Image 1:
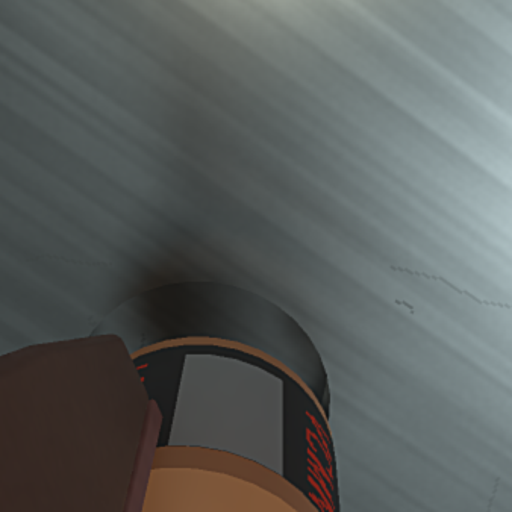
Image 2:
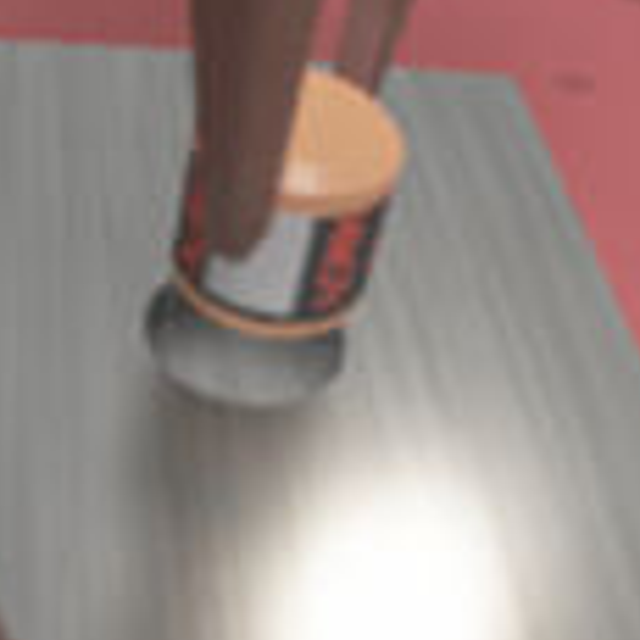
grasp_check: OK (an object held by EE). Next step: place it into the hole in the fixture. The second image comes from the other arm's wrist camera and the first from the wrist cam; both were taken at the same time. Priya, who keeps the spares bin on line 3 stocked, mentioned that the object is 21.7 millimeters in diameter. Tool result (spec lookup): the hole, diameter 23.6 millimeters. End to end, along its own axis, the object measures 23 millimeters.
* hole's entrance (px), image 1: (200, 402)
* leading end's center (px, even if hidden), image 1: (203, 446)
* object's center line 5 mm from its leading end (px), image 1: (198, 480)
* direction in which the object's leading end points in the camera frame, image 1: [0.00, -0.25, 0.97]
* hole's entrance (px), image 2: (246, 331)
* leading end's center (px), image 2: (265, 282)
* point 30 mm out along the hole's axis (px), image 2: (294, 115)
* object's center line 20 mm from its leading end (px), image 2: (298, 135)
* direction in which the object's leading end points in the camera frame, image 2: [-0.16, 0.71, 0.68]
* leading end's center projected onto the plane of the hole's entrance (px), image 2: (253, 334)
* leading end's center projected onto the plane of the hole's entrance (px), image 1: (209, 400)

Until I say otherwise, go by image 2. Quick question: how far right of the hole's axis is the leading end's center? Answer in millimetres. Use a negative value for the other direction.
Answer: 0.9

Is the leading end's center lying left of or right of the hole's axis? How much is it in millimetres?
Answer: right, 0.9 mm

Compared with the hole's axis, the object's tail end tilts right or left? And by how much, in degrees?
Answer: 0 deg

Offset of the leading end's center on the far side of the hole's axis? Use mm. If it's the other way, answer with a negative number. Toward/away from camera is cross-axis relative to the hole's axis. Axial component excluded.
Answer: -0.3

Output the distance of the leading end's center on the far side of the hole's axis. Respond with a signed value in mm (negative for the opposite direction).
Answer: -0.3
